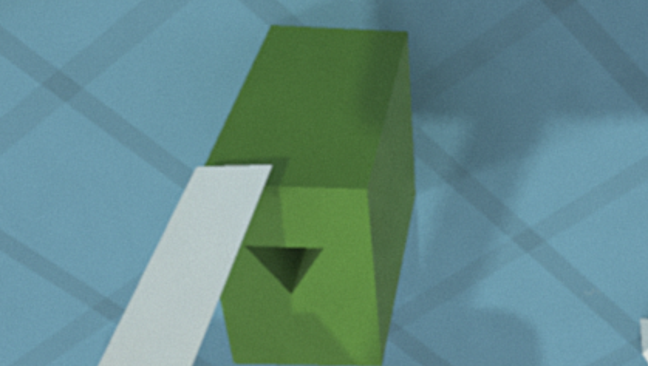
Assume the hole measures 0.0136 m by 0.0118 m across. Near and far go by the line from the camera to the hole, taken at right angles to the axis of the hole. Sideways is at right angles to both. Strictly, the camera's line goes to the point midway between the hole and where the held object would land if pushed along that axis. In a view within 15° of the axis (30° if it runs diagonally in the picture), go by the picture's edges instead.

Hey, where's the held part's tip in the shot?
(239, 182)

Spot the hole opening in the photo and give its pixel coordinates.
(286, 263)

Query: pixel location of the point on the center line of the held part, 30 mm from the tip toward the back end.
(179, 321)

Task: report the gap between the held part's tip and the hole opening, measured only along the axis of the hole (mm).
3 mm

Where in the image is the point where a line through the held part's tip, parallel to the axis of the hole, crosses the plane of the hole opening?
(243, 172)

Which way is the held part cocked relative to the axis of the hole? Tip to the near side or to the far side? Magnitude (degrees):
Near side, 1 deg

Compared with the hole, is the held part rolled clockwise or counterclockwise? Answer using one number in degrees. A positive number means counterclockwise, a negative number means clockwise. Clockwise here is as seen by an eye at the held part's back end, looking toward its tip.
5

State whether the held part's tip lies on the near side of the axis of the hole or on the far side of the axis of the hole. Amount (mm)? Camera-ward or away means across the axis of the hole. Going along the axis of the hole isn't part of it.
Near side, 17 mm

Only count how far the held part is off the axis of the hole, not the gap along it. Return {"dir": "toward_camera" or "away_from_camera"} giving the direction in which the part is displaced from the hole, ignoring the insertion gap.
{"dir": "toward_camera"}
